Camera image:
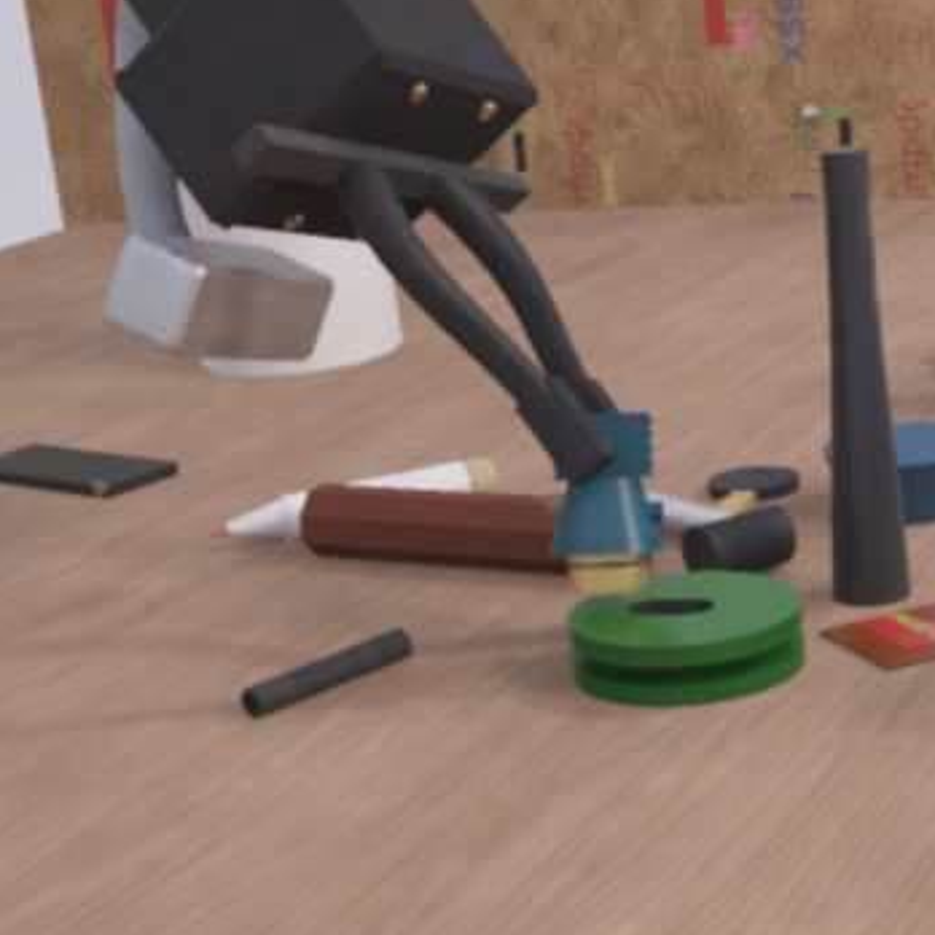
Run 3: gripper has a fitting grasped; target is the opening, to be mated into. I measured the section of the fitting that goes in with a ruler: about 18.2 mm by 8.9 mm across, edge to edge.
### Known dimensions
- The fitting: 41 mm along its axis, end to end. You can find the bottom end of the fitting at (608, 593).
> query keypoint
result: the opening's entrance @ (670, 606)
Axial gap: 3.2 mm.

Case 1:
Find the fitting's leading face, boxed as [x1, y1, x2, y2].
[575, 591, 642, 595]
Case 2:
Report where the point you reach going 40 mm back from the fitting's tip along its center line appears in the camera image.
(601, 419)
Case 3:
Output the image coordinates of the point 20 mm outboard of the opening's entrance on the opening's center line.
(663, 523)
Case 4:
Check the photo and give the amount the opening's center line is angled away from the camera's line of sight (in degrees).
72°
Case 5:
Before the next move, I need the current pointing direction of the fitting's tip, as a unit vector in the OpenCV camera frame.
[0.04, 0.99, 0.12]
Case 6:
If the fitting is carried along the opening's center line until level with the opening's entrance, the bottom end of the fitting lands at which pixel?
(610, 606)
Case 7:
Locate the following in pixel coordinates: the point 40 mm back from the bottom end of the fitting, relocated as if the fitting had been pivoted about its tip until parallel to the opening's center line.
(591, 425)
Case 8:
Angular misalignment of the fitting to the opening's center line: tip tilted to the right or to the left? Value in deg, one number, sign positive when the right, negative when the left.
-3
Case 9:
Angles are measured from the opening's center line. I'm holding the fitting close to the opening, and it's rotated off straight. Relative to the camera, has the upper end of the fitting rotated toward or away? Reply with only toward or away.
away
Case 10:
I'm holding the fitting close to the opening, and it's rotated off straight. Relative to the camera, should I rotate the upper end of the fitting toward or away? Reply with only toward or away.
toward
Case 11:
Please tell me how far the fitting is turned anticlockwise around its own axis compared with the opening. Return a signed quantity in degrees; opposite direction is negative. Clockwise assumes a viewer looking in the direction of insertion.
+9
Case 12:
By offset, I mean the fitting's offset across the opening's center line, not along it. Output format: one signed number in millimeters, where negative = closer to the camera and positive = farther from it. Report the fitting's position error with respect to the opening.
4.6
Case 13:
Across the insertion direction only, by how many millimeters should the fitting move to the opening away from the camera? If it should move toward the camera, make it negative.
-4.6 mm
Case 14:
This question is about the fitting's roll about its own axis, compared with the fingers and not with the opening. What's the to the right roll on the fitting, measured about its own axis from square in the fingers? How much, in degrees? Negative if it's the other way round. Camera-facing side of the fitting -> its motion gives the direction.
+16
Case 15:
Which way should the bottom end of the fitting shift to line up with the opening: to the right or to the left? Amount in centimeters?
right, 1.40 cm
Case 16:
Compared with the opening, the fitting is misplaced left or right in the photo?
Left
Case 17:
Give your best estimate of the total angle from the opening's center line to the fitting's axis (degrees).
15°
